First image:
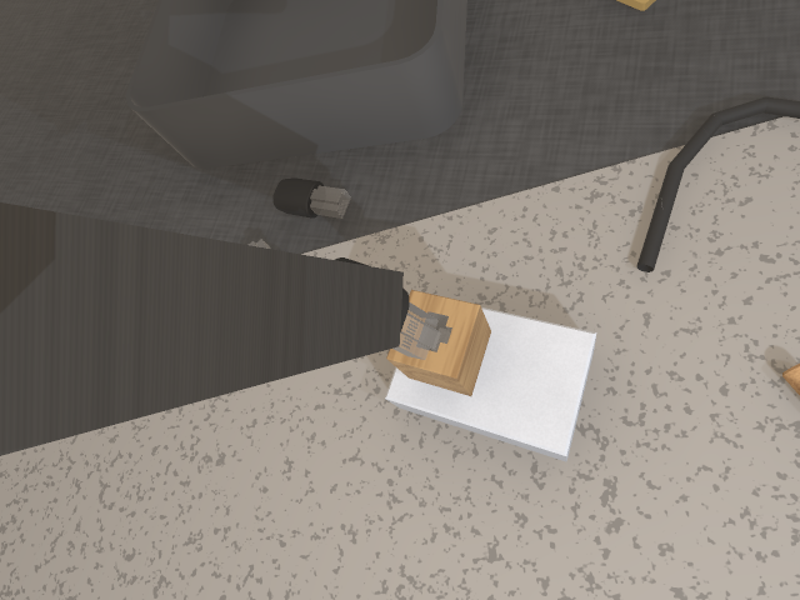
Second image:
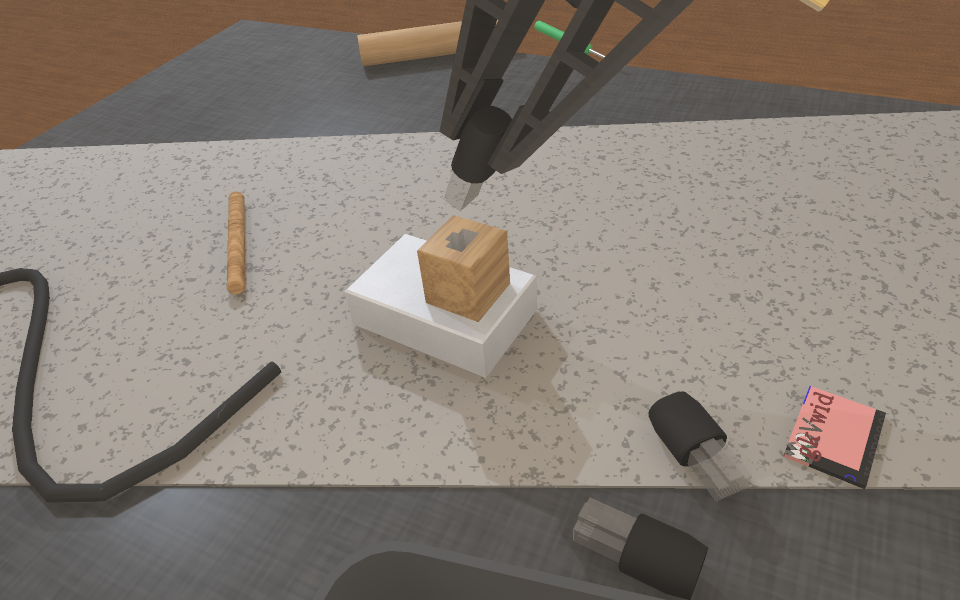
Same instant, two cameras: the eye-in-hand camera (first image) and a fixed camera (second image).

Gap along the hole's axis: 13.0 mm
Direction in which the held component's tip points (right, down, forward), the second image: [-0.29, 0.59, 0.75]
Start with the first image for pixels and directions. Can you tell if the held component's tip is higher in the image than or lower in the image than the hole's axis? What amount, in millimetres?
Lower, 6.6 mm
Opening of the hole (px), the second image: (462, 239)
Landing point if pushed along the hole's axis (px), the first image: (434, 352)
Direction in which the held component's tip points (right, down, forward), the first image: [0.63, 0.38, 0.67]
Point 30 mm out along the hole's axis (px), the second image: (454, 166)
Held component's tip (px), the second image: (461, 198)
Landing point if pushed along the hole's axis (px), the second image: (464, 228)
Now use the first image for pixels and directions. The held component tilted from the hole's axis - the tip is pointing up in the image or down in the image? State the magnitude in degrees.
Down, 5°
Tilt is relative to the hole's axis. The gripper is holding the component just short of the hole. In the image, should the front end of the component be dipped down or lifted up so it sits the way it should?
up
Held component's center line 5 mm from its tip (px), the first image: (412, 332)
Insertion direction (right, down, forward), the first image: [0.29, 0.37, 0.88]
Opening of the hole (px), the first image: (432, 331)
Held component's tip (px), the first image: (423, 338)
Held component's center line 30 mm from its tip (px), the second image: (487, 132)
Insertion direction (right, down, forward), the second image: [0.07, 0.74, 0.67]
